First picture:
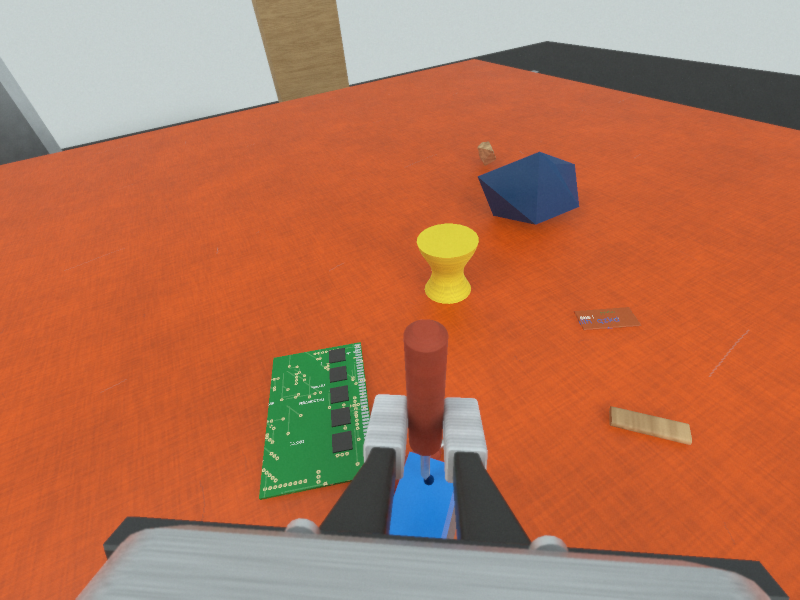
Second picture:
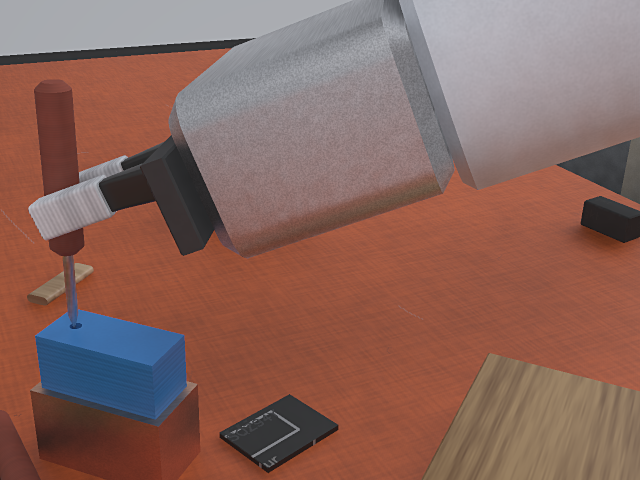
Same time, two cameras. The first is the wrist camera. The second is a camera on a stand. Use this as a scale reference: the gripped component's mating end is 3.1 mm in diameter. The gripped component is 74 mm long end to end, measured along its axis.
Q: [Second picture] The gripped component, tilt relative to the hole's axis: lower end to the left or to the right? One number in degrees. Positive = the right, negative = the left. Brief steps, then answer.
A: Lower end at [74, 327]
50 mm back along its center line: [60, 168]
If it were straight, that would be at [57, 170]
The difference has a component of 3.3 px to the right
At about 3.78 px/mm, that's 3.3 / 3.78 = 0.9 mm
Its back end leans asin(0.9 / 50) = 1° that way, so its lower end points to the left
So: -1

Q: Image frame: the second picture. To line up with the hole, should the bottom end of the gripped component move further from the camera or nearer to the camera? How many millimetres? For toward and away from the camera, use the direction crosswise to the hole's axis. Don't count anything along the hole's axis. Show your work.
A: The second picture: lower end at [74, 327], hole at [75, 325]
The first picture: lower end at [425, 479], hole at [428, 479]
Let g be the gap along the axis, d the offset away from the second picture's camera, and s the offset to the right in the second picture
s ≈ -0.5 mm
In the second picture it looks -0.4 mm out along the axis: 0.87 g + 0.5 d = -0.4
In the first picture it looks -1.2 mm across the axis (right is positive): 0.95 d + 0.3 s = -1.2
Solving: g = 0.2 mm, d = -1.1 mm
So: Further, 1.1 mm

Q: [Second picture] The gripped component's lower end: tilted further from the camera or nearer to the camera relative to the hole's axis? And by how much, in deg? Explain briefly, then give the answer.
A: If it were straight, the gripped component would be seen about 60° from end-on
It's seen about 62° from end-on
Its back end leans 62 - 60 = 2° further from the camera, so its lower end points nearer to the camera
So: Nearer, 2°

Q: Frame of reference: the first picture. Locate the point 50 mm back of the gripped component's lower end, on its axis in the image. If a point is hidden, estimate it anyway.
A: [425, 394]

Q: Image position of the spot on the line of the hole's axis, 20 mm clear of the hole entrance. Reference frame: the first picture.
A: [426, 451]

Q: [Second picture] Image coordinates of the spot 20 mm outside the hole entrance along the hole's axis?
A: [69, 266]

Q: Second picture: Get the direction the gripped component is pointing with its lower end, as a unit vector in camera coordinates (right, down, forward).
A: [-0.03, 0.92, 0.38]

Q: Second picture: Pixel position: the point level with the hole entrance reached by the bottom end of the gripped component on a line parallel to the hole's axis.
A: [74, 328]

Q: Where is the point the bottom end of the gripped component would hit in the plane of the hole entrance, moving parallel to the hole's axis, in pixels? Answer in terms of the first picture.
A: [425, 479]
